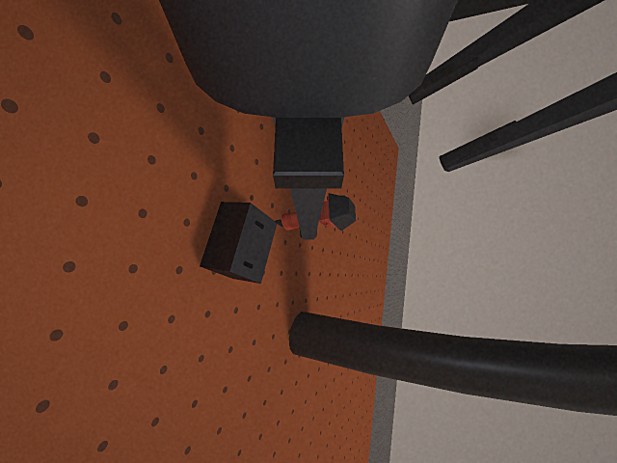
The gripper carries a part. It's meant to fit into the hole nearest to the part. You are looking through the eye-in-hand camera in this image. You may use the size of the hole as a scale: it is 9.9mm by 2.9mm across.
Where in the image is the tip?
(278, 223)
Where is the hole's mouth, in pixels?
(259, 224)
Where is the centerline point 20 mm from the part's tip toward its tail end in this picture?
(308, 217)
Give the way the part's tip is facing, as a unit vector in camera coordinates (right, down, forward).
[-0.91, 0.16, 0.39]
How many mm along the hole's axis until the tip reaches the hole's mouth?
14 mm
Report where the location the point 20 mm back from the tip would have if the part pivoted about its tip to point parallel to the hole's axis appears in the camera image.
(307, 225)
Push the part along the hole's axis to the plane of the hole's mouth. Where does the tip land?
(259, 222)
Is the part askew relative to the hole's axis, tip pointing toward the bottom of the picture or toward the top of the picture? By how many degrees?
13° down
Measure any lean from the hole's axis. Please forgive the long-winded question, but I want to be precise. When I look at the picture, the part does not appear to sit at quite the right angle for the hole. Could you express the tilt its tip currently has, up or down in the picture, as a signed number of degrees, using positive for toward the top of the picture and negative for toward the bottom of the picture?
-13°
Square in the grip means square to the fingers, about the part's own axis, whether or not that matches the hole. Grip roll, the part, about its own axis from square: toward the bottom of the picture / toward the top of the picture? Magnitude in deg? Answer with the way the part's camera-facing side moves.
Hard to tell from this view: probably between 20° up and 8° down. A closer look or another angle would help.
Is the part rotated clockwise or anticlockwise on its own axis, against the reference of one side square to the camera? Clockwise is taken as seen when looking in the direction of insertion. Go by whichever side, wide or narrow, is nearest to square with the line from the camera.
Clockwise
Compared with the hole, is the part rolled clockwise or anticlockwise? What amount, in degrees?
Can't tell exactly from this view: somewhere between 15° clockwise and 13° anticlockwise. I'd look again from closer, or from another side.
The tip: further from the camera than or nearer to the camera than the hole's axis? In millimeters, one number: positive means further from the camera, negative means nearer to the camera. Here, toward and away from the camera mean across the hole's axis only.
0
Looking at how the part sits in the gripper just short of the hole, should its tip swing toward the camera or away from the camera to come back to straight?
Its tip should swing 4° away from the camera.
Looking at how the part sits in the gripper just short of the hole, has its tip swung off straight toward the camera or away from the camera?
Its tip has swung 4° toward the camera.
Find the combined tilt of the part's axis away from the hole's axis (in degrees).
13
